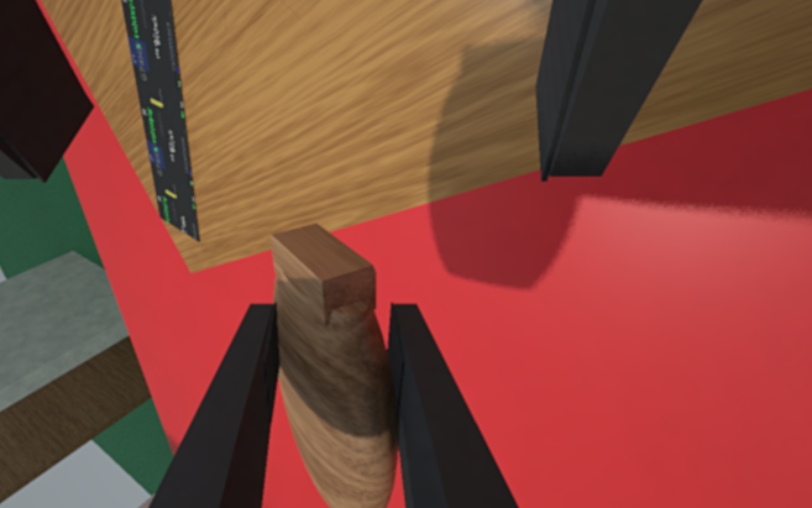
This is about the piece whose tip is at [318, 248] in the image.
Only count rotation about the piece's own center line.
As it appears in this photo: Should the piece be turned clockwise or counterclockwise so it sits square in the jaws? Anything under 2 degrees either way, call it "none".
clockwise
